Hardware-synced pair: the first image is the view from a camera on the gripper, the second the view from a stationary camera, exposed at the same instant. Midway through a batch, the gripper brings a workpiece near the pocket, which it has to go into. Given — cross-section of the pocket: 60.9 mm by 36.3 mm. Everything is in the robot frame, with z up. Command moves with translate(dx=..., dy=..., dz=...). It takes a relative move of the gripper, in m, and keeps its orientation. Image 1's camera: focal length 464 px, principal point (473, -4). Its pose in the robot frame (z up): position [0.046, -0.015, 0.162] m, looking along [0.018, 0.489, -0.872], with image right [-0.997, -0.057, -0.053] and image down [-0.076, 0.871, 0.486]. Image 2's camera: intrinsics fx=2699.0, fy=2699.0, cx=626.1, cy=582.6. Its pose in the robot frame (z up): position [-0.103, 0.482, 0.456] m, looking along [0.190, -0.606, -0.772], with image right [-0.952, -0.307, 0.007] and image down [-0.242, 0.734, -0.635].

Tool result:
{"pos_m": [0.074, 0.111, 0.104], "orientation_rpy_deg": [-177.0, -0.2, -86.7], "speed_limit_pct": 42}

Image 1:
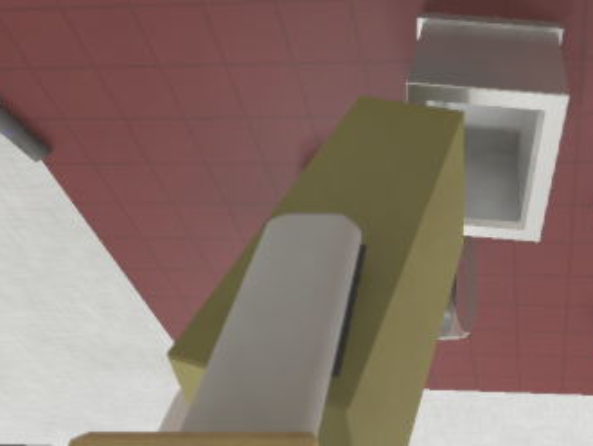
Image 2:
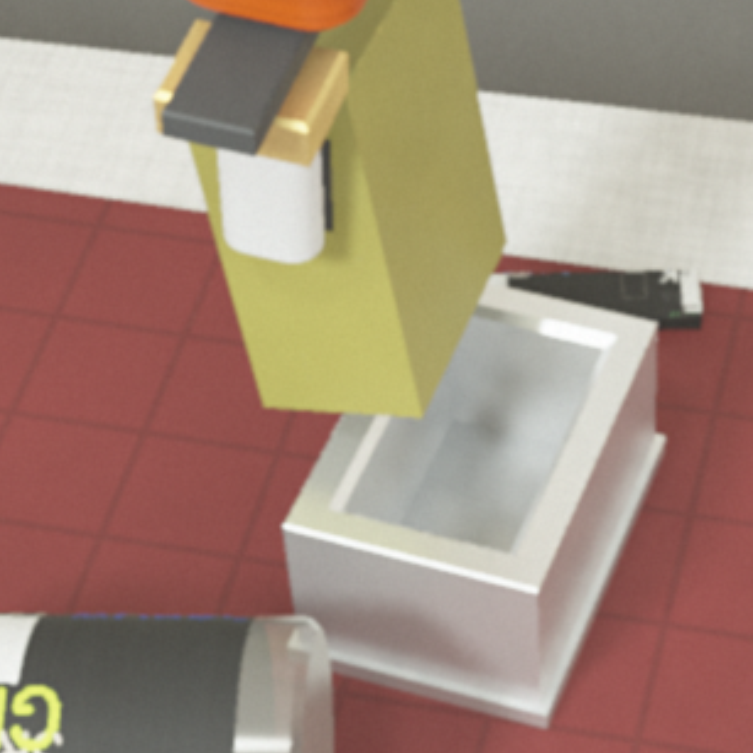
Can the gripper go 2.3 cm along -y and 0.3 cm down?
translate(dx=0.000, dy=-0.023, dz=-0.003)
